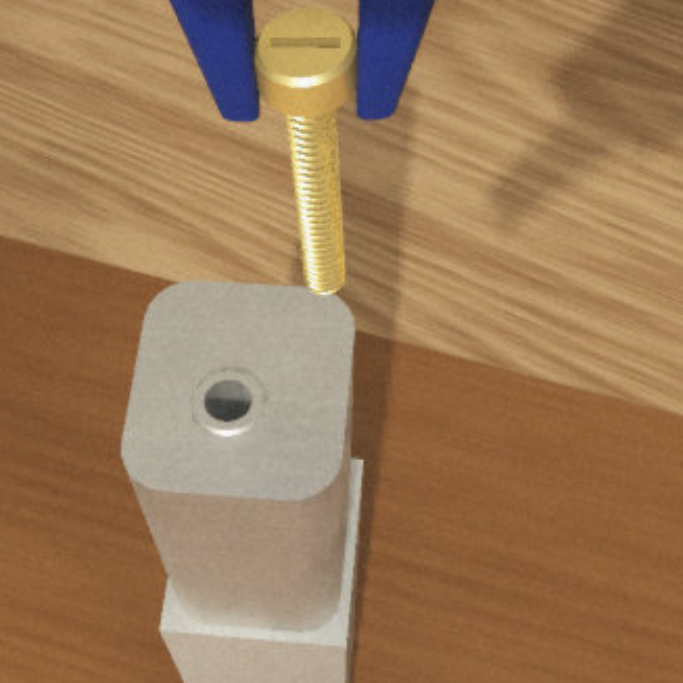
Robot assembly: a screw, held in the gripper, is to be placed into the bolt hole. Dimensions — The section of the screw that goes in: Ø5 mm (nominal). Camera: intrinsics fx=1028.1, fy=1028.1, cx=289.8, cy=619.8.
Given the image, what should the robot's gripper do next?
Swing the screw's top 2.8° right, pivoting on its lower end. Move the screw 13.3 mm left and 8.7 mm closer to the camera. Then slide it straight in.

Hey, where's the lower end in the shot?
(325, 279)

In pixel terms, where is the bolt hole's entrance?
(228, 400)

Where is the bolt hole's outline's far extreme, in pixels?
(226, 379)

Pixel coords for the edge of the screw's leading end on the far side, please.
(323, 262)

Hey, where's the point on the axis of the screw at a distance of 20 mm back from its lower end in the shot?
(314, 150)

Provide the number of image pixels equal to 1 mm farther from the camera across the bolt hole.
6.8

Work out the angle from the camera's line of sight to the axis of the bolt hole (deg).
32.7

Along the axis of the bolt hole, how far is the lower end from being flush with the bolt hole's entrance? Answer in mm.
10.7 mm

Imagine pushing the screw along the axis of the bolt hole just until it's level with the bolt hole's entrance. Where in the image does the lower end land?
(325, 333)
